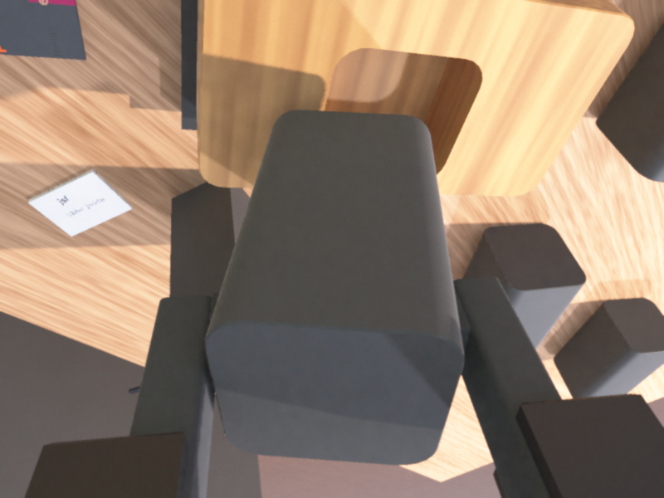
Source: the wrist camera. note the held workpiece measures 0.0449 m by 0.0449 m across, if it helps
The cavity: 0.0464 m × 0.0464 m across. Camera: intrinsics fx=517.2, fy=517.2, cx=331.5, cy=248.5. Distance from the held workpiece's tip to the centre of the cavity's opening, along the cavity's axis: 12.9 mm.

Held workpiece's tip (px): [348, 180]
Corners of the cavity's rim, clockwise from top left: [339, 44], [492, 61], [436, 183], [308, 179]
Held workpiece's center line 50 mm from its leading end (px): [339, 302]
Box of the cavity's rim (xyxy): [308, 44, 492, 183]
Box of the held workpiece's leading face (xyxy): [270, 107, 434, 241]
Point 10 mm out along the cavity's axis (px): [403, 143]
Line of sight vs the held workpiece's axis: 34°
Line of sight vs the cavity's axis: 39°
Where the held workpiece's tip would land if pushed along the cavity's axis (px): [340, 153]
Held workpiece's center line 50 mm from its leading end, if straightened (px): [391, 317]
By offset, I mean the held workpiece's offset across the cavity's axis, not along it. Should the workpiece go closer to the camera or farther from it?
Closer
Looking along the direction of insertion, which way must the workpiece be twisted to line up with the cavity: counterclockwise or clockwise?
clockwise
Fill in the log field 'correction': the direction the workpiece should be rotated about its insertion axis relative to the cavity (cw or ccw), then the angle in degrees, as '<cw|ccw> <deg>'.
cw 10
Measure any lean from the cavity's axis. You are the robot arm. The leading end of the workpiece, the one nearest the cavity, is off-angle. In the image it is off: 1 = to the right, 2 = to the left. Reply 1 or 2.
1
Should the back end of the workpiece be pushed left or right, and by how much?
Right, 11°
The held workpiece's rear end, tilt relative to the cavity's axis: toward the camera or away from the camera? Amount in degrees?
Toward, 12°
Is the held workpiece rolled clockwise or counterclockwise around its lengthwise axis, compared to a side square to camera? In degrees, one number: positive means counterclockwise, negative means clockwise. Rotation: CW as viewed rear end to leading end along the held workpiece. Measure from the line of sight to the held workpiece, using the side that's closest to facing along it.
1
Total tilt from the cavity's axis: 17°
